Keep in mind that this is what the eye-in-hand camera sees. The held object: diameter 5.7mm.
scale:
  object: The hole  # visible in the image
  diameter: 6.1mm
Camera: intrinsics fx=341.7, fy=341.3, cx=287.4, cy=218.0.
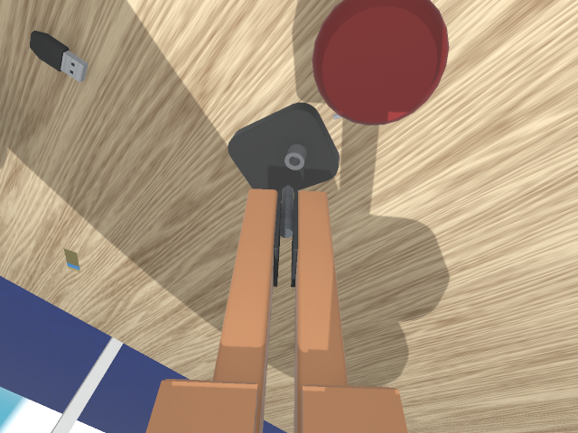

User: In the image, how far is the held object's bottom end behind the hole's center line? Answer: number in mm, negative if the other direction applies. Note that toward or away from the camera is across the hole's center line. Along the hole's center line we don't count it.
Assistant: 0
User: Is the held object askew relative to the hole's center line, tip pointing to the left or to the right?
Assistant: Left
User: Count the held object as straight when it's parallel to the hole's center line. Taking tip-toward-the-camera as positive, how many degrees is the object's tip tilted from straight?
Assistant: -3 degrees
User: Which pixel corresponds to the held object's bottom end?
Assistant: x=288, y=186
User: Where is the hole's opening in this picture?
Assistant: x=294, y=161
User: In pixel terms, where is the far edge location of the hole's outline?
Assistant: x=293, y=165
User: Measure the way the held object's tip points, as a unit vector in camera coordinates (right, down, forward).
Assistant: [0.02, -0.65, 0.76]
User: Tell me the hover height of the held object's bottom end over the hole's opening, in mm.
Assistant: 24
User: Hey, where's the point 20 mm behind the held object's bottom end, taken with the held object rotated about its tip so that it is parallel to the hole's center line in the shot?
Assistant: x=279, y=211
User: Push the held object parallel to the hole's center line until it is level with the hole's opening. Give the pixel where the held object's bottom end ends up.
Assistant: x=296, y=162
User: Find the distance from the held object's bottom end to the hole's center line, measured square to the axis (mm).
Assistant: 1
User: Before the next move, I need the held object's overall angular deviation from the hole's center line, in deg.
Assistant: 10
